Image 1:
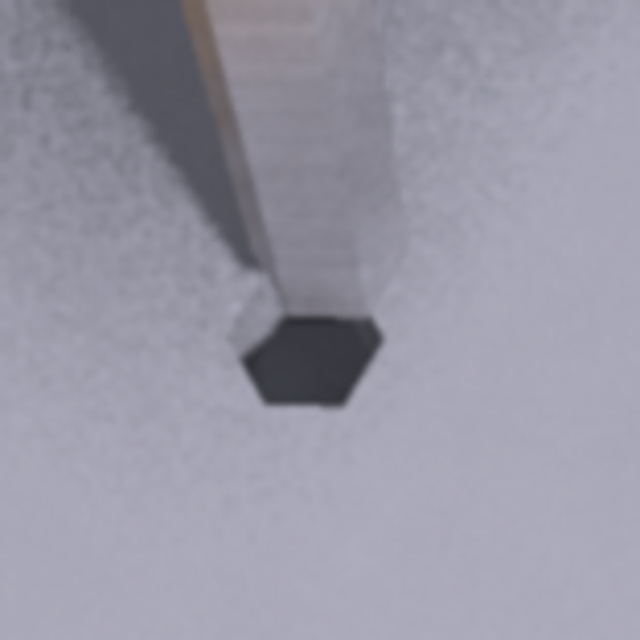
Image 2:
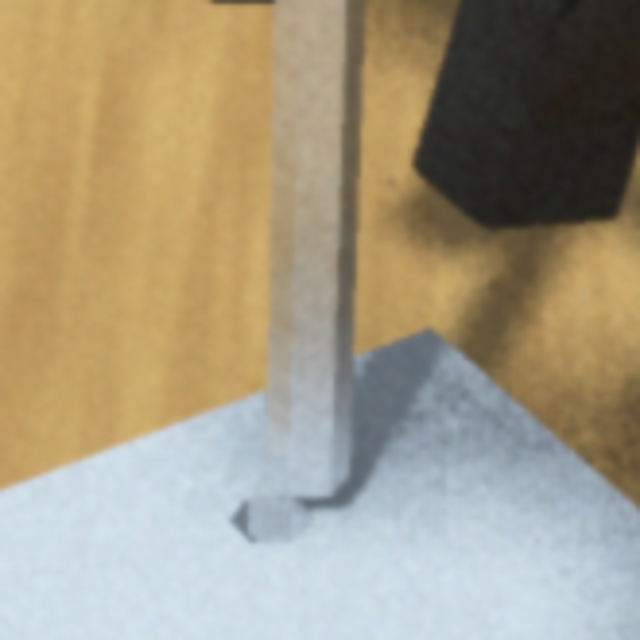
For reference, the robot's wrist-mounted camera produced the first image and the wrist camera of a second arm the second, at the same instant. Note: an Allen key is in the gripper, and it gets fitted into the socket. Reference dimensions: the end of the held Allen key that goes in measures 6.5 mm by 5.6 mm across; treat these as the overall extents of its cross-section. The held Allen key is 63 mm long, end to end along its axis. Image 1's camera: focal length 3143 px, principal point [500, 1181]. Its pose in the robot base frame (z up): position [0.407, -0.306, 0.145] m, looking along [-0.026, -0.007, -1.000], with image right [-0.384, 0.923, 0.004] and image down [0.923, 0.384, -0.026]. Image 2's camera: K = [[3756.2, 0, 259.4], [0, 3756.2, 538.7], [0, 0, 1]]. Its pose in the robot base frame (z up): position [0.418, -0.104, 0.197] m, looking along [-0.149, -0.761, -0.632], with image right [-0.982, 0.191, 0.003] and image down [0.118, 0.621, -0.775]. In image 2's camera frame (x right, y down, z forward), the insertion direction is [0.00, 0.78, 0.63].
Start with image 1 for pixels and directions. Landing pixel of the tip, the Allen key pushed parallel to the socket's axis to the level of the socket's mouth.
[335, 281]
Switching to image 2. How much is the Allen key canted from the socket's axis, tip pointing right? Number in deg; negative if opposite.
-0.6
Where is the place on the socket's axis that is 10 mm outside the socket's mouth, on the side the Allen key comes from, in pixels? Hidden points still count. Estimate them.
[272, 417]
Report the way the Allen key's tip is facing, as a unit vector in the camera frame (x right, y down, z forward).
[-0.01, 0.80, 0.60]
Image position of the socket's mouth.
[272, 518]
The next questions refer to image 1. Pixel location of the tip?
[331, 252]
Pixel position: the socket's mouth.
[305, 338]
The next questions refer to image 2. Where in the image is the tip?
[307, 479]
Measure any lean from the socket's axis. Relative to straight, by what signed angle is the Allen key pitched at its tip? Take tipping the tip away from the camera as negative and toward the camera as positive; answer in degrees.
+2.2°
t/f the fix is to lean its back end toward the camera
true
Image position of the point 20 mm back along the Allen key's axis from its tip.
[313, 261]
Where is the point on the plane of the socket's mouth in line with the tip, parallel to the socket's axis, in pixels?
[307, 516]
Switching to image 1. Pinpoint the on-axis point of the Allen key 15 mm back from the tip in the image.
[300, 108]
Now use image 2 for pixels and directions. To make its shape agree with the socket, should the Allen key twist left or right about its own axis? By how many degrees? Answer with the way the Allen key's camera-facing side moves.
0.0°
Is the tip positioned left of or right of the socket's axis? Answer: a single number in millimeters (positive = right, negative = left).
2.7
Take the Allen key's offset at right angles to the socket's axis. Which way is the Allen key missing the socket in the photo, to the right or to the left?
It's missing it to the right.
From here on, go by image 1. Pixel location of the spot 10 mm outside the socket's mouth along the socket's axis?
[290, 263]
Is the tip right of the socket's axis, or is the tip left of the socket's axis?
Right
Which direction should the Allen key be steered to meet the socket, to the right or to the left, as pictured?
It should be steered to the left.
